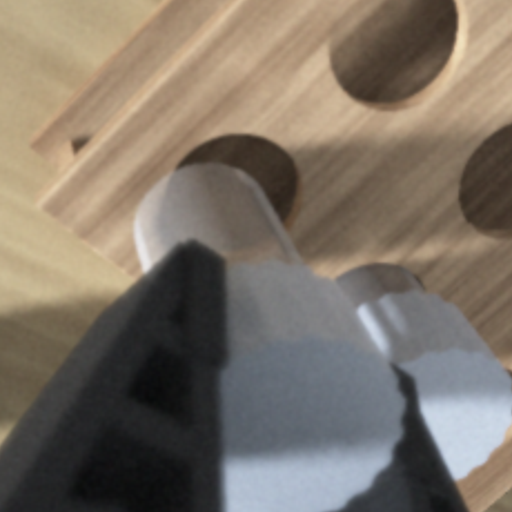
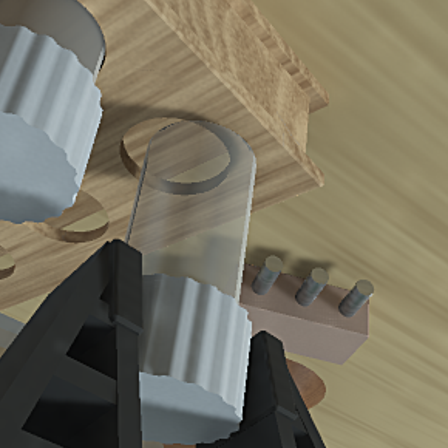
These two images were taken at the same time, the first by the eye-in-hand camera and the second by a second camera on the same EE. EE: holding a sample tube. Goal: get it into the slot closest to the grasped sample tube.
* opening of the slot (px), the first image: [234, 199]
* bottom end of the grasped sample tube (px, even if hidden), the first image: [202, 223]
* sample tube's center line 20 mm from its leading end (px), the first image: [233, 297]
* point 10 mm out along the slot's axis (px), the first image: [250, 232]
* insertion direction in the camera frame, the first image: [-0.26, -0.48, 0.84]
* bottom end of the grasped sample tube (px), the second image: [201, 156]
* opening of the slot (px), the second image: [174, 158]
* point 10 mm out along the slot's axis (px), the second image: [165, 202]
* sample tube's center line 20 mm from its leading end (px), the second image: [184, 250]
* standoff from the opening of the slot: 1 mm
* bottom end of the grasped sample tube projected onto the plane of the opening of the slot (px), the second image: [202, 152]
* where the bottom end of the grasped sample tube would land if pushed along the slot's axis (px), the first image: [201, 220]

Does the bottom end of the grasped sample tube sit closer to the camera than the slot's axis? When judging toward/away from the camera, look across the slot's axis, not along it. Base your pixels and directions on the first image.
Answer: no
